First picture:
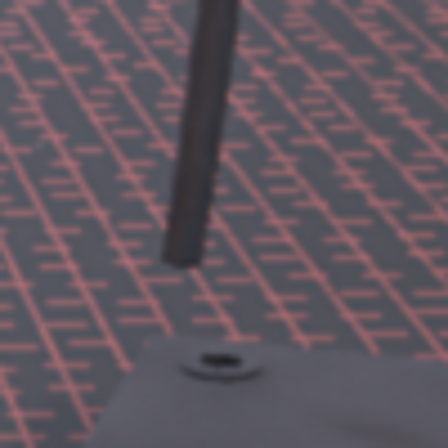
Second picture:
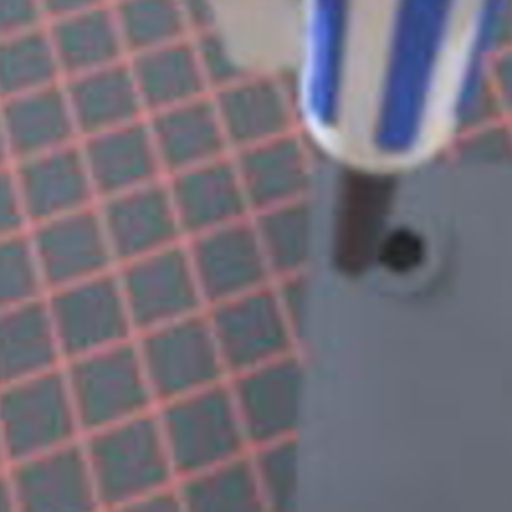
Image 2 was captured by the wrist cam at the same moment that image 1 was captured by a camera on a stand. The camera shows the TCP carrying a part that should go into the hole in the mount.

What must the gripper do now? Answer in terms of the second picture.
Tilt the part's back end 5° left, pivoting on its bottom. Move the part 6 mm right and 5 mm up in the image. Then slide it straight in.
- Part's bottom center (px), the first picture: [182, 263]
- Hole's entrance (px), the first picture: [220, 360]
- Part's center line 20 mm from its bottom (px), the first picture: [199, 142]
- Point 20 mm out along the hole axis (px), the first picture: [226, 242]
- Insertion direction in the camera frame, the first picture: [0.03, 0.94, 0.33]
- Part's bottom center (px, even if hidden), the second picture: [354, 253]
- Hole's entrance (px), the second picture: [401, 250]
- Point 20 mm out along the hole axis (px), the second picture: [399, 211]
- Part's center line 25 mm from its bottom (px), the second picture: [365, 193]
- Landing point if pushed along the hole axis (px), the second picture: [359, 284]
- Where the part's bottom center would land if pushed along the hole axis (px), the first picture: [178, 367]
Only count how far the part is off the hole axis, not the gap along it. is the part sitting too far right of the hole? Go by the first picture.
no
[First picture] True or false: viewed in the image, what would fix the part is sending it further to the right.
True
